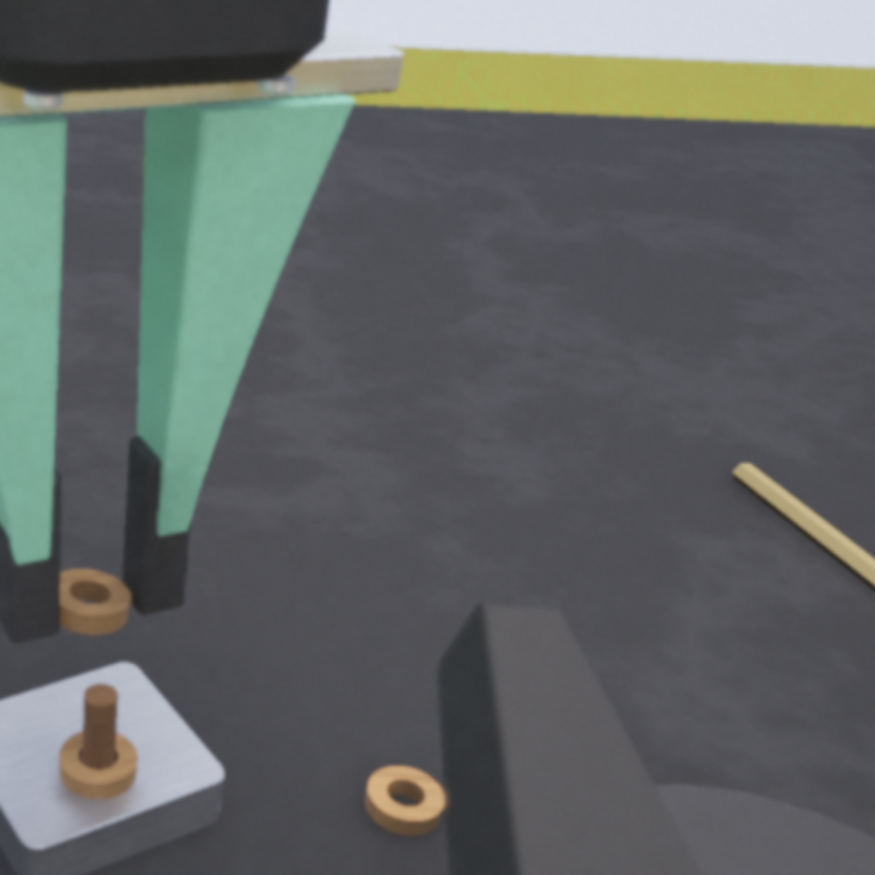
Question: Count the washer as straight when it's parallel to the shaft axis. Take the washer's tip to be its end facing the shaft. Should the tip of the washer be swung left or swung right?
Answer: It should be swung right.
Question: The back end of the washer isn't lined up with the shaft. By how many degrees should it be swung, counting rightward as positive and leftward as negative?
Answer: -7°
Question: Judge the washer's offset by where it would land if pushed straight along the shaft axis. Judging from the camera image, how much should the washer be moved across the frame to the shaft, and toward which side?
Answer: 3 mm toward the right
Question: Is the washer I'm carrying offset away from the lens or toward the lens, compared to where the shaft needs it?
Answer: It's offset away from the lens.
